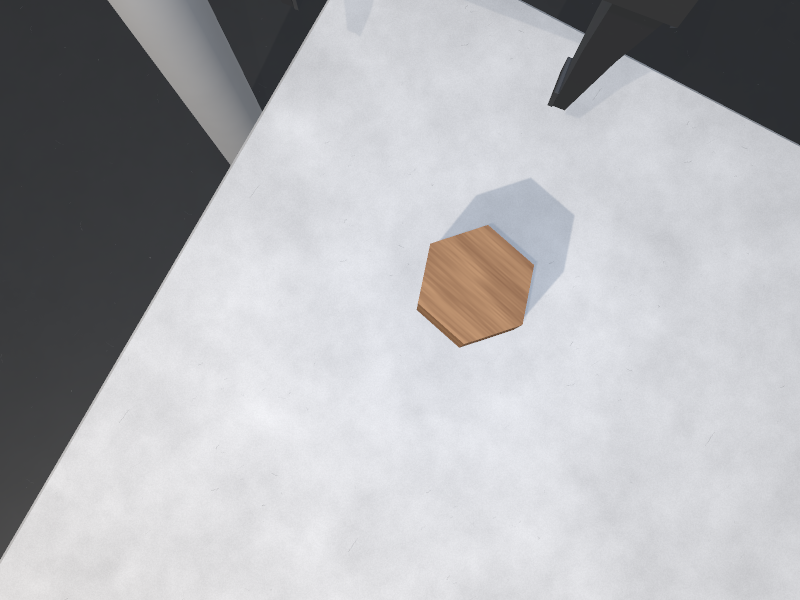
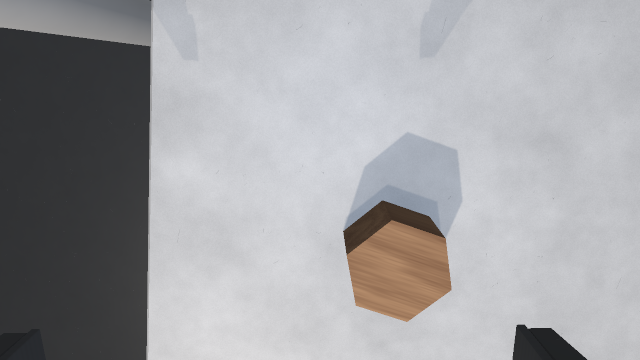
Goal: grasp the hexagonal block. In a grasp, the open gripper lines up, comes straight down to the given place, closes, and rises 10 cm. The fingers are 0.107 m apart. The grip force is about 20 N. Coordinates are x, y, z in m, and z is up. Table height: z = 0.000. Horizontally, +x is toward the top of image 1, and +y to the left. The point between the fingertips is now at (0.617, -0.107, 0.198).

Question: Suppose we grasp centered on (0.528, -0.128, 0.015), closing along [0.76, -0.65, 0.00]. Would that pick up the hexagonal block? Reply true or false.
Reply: true
